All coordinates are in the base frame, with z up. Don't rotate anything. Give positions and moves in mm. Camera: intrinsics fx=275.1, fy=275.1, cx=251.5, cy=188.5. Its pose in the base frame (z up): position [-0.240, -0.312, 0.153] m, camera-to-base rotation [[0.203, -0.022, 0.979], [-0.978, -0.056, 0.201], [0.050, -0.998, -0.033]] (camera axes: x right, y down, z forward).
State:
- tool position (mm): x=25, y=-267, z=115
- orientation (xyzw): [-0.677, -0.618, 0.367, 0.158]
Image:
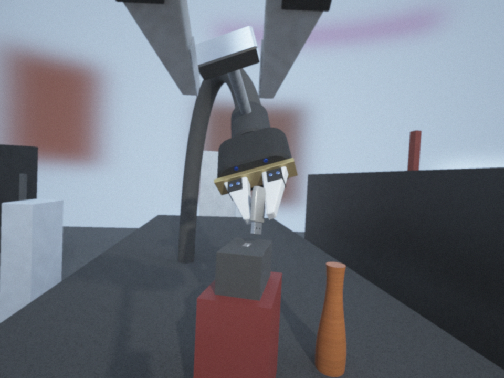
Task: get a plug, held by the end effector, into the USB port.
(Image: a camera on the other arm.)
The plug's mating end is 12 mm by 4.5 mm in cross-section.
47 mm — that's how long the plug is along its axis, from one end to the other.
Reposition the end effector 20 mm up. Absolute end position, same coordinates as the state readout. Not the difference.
x=25, y=-267, z=135
